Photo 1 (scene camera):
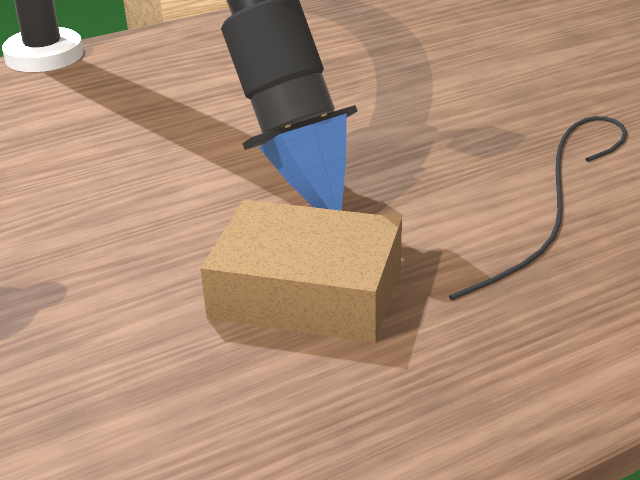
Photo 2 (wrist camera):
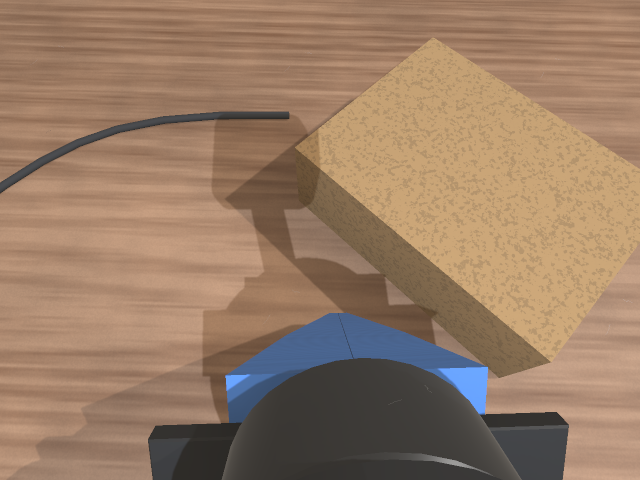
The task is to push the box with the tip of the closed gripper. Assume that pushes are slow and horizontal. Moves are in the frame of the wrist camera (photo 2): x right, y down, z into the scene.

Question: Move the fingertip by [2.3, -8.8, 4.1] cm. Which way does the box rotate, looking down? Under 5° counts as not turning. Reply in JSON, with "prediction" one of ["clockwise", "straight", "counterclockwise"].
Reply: {"prediction": "clockwise"}

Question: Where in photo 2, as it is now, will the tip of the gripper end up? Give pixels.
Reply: [378, 145]

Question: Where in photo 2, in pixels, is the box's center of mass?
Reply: [464, 197]

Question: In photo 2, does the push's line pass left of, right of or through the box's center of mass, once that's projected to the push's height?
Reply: Left of it
